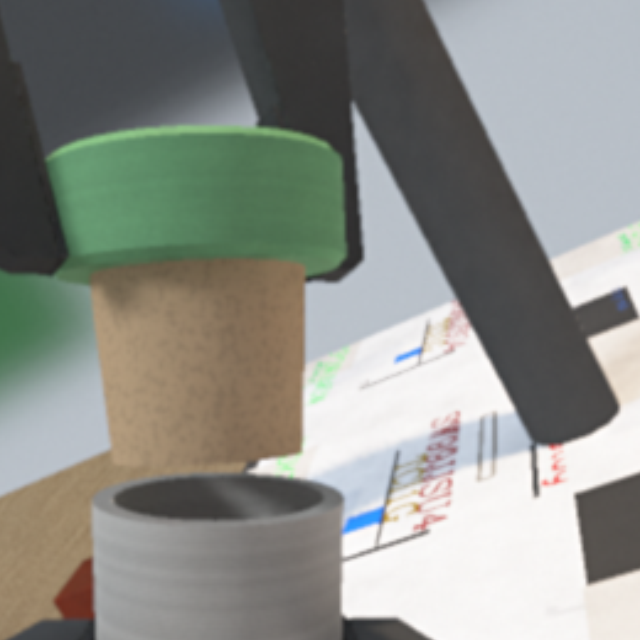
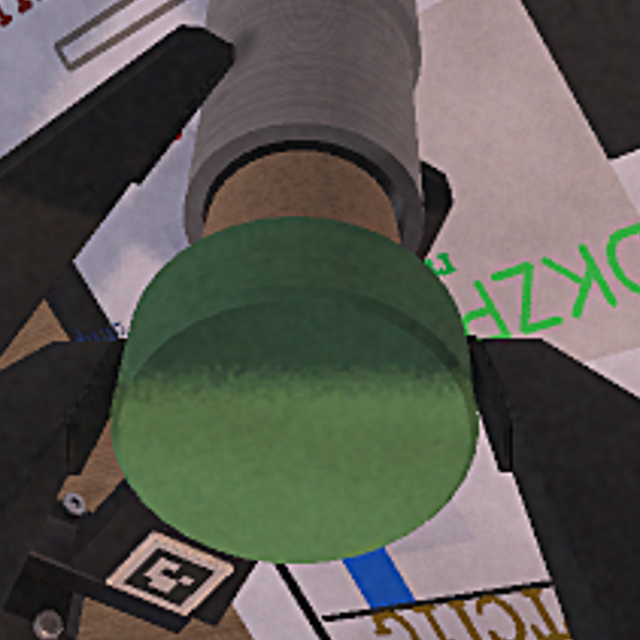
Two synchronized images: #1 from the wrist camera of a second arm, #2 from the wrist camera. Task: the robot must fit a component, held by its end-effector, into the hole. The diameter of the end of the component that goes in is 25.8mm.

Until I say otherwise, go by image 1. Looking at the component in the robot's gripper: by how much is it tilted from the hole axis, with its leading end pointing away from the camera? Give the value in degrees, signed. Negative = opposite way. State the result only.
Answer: -5
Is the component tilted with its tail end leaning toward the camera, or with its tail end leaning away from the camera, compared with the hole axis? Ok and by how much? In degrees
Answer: 5° away
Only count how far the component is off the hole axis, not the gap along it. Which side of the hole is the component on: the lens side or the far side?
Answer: the far side
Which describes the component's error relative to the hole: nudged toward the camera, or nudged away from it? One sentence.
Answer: It's nudged away from the camera.
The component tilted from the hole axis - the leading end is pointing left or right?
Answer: right
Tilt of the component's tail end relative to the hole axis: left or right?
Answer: left
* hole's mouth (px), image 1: [218, 495]
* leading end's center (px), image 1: [208, 456]
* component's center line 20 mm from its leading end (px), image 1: [199, 294]
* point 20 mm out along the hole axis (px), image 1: [217, 333]
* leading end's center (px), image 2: [301, 233]
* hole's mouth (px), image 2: [303, 222]
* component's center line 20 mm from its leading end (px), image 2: [298, 337]
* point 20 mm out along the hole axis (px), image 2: [298, 334]
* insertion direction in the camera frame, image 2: [0.01, -0.57, 0.82]
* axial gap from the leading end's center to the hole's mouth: 0.47 cm
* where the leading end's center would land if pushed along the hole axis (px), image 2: [302, 209]
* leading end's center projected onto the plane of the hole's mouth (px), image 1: [208, 493]
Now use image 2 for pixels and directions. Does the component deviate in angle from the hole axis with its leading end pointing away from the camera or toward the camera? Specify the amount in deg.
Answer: 6° away
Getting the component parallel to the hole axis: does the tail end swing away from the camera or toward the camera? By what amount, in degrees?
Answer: 6° away
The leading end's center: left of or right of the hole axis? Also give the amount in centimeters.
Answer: 0.02 cm left
